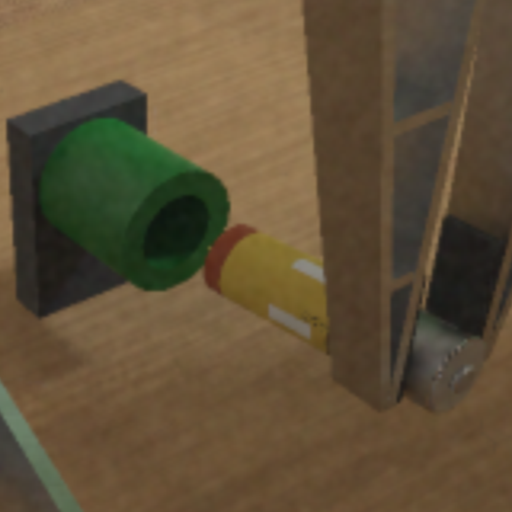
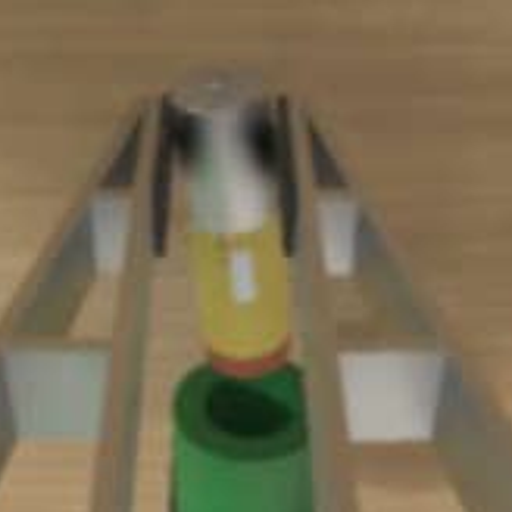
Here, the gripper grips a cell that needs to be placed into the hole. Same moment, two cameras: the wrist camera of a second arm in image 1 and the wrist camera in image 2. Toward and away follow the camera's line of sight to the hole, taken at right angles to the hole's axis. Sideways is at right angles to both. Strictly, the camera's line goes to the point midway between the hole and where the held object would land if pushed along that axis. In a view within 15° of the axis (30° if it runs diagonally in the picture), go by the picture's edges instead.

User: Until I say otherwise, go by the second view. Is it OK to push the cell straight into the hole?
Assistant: Not yet. Tilt the cell's rear end 6° to the right, pivoting on its leading end. Shift the cell 1.9 mm away from the viewer. Then slide it straight in.
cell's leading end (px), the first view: (228, 257)
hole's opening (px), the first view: (176, 232)
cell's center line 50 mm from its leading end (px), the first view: (459, 377)
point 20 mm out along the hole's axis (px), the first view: (242, 276)
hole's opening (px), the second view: (250, 404)
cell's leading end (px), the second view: (249, 348)
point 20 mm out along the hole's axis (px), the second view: (251, 320)
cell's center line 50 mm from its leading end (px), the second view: (218, 84)
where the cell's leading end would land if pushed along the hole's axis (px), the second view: (247, 411)
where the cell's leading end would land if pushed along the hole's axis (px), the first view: (178, 224)
